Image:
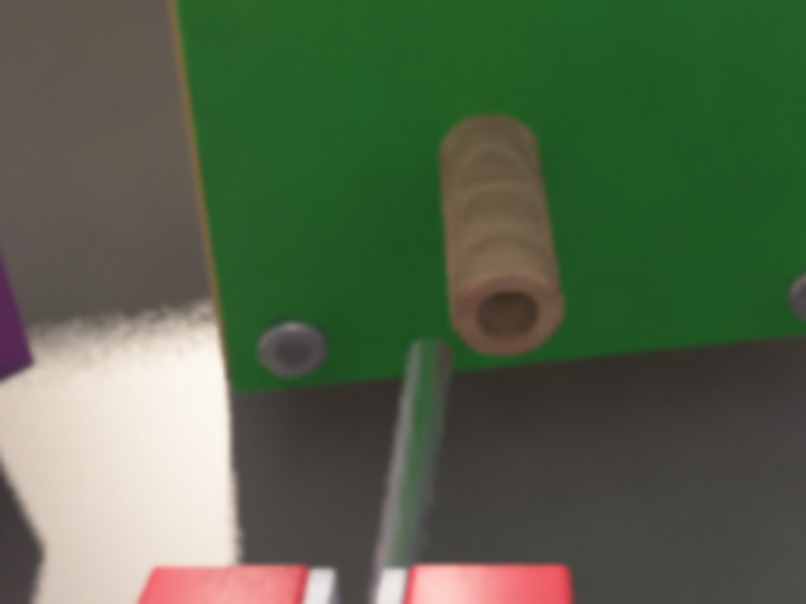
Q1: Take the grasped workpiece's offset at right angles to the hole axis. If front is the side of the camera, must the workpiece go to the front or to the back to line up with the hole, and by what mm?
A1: To the front, 1.3 mm.
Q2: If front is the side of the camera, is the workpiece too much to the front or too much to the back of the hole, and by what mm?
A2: Too much to the back, 1.3 mm.
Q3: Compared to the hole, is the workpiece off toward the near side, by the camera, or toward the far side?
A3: Toward the far side, 1.3 mm.
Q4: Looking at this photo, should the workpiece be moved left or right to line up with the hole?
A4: It should be moved right.
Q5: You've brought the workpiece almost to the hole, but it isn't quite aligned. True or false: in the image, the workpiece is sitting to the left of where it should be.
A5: True
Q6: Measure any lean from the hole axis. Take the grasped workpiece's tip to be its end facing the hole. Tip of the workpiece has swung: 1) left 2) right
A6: 2
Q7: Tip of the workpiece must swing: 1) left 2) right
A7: 1
